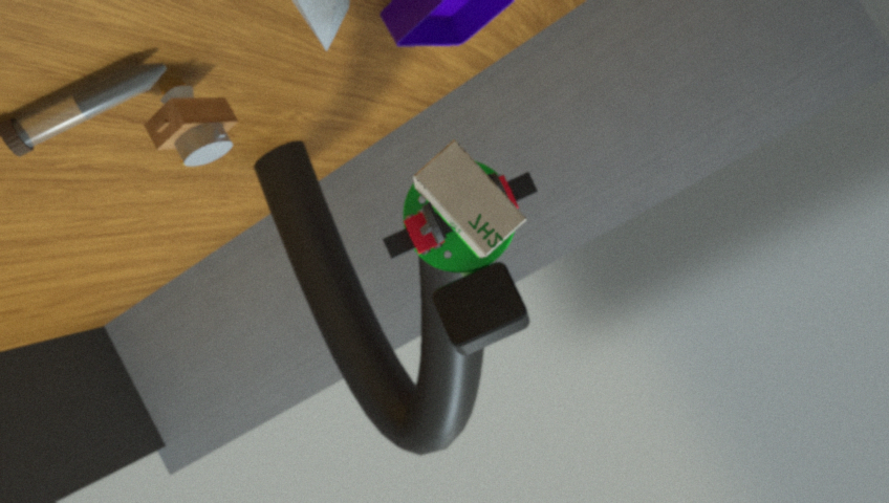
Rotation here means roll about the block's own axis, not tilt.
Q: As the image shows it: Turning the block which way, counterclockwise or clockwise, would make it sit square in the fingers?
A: Clockwise
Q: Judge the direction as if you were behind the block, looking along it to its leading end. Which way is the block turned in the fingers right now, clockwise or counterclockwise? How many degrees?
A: 17.3° clockwise
